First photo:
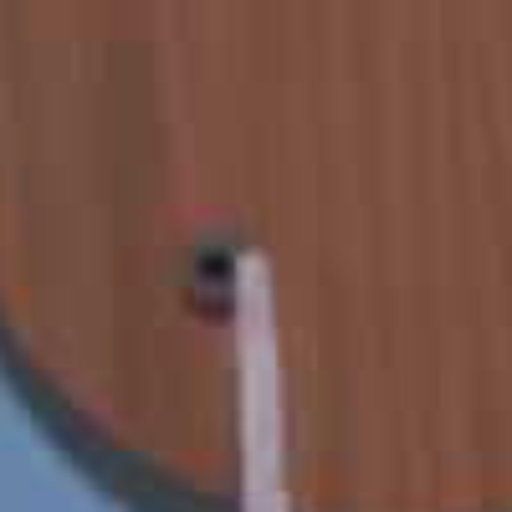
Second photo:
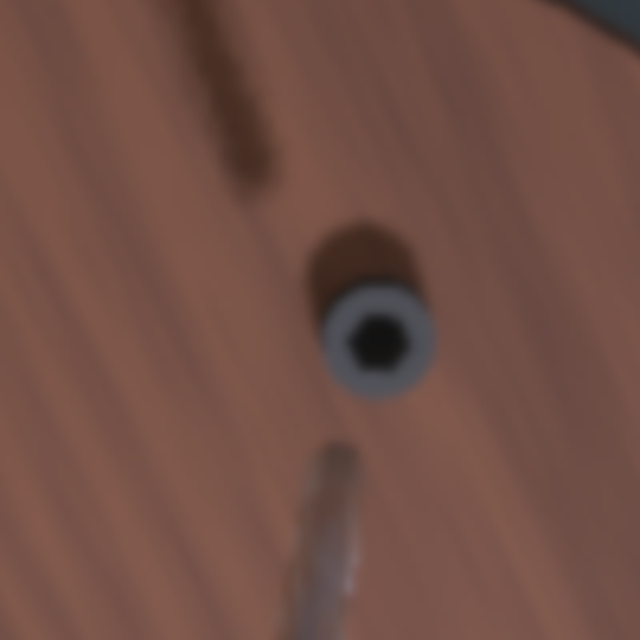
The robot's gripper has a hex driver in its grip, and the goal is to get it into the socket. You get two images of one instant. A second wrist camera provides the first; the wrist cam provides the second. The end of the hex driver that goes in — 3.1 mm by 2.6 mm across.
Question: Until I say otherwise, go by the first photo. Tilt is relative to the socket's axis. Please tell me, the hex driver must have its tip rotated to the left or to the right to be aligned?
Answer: To the right.
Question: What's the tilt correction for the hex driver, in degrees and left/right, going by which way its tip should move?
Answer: 6° right
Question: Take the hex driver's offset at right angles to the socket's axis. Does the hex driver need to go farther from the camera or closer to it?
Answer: Farther from the camera, by 4 mm.
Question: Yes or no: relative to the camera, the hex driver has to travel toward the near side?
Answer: No
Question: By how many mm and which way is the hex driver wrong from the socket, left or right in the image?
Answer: 3 mm right
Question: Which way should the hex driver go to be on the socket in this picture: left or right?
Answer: left
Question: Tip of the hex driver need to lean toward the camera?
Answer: No
